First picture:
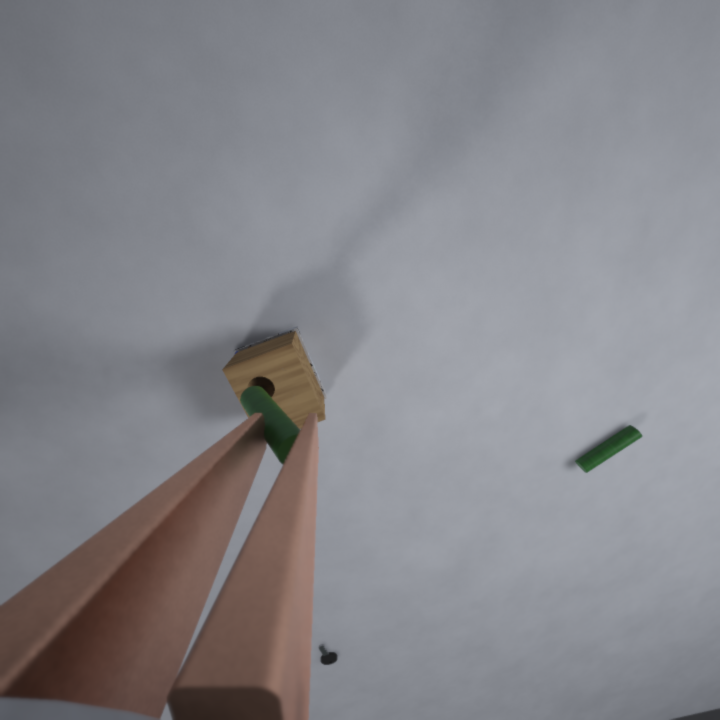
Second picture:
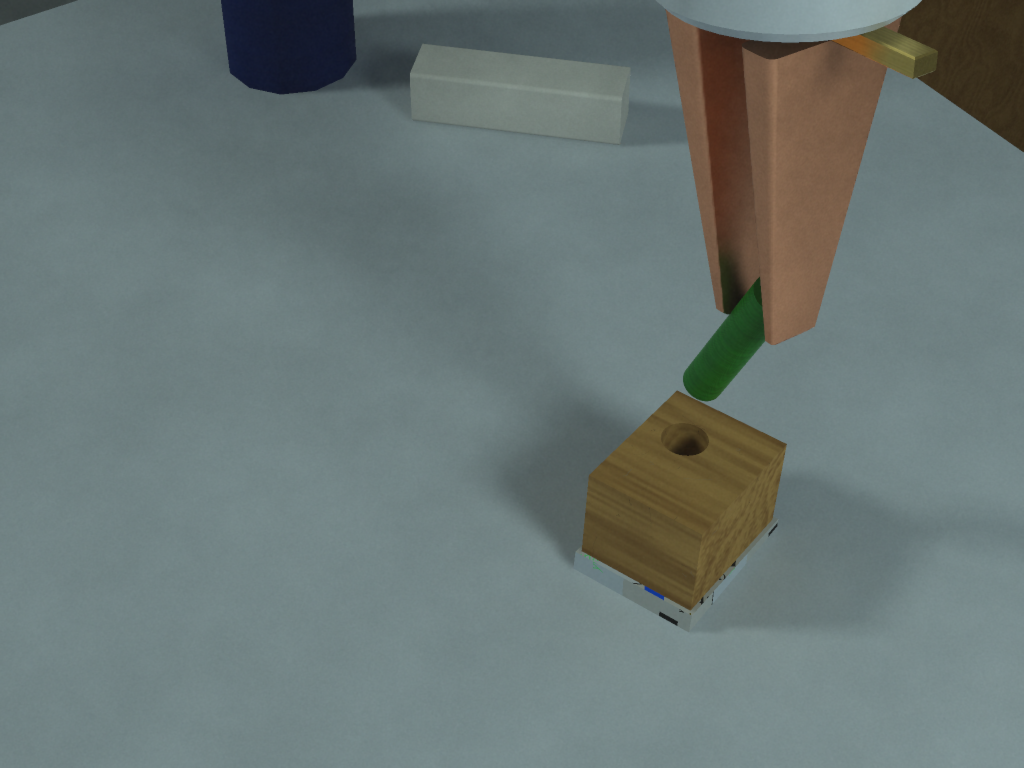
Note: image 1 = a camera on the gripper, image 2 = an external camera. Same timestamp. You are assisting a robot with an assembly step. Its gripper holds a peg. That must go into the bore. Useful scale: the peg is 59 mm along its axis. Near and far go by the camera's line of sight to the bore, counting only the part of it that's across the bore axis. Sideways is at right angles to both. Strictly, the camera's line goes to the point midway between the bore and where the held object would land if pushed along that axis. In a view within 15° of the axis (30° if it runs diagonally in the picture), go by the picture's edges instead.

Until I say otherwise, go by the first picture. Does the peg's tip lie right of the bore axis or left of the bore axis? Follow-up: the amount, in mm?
left, 1.8 mm
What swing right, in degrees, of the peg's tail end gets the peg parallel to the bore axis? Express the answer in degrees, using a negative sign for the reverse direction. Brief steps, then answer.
Leading end at (253,398)
50 mm back along its center line: (286,440)
If it were straight, that would be at (230,450)
The difference has a component of 48.5 px right
At about 2.55 px/mm, that's 48.5 / 2.55 = 19.0 mm
Its tail end leans asin(19.0 / 50) = 22° that way, so its leading end points left
=> -22
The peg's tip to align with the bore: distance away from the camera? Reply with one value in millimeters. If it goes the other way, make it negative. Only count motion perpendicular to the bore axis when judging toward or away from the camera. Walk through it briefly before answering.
The first picture: leading end at (253,398), bore at (261,388)
The second picture: leading end at (702,382), bore at (684,439)
Let g be the gap along the axis, d the offset away from the first picture's camera, and s the offset to the right in the first picture
s ≈ -1.8 mm
In the first picture it looks 5.8 mm out along the axis: 0.41 g + 0.91 d + 0.01 s = 5.8
In the second picture it looks 19.1 mm out along the axis: 0.74 g - 0.2 d - 0.64 s = 19.1
Solving: g = 23.2 mm, d = -4.0 mm
=> 4.0
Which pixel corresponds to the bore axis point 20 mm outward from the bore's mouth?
(255,402)
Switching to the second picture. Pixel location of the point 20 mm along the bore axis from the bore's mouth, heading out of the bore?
(691,394)
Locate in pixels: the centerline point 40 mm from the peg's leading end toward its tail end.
(750,323)
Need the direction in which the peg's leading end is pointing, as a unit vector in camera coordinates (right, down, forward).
[-0.27, 0.45, 0.85]
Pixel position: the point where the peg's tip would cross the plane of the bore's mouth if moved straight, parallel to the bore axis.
(695,434)
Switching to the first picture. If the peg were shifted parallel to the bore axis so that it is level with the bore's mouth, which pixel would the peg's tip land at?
(260,382)
